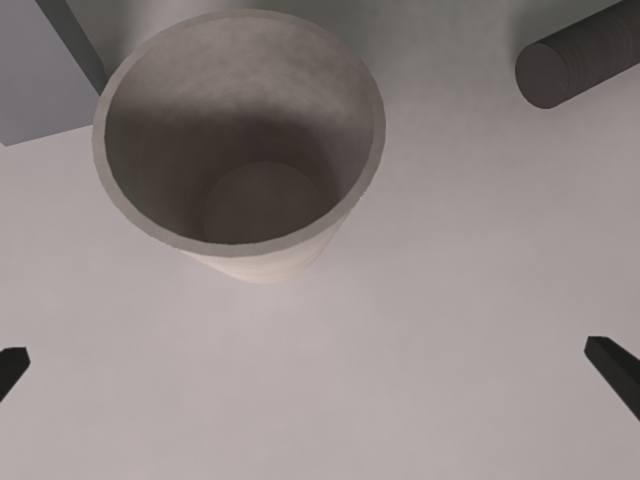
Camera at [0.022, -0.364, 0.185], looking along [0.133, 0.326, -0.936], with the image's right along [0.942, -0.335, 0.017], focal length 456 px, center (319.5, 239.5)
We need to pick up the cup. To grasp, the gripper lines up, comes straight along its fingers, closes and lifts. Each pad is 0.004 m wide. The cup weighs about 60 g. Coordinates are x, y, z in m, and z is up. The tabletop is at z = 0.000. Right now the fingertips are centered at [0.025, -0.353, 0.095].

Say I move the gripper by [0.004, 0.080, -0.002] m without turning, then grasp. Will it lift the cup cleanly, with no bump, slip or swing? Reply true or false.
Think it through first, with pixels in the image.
Open fingertips: [9, 42] and [432, 41]
Their height above the table: 0.093 m
Way in: clear.
Between the pads: nothing. They close 0.027 m short of it.
Answer: false

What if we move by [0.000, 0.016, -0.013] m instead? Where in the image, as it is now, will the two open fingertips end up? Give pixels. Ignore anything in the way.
[52, 293] and [518, 285]
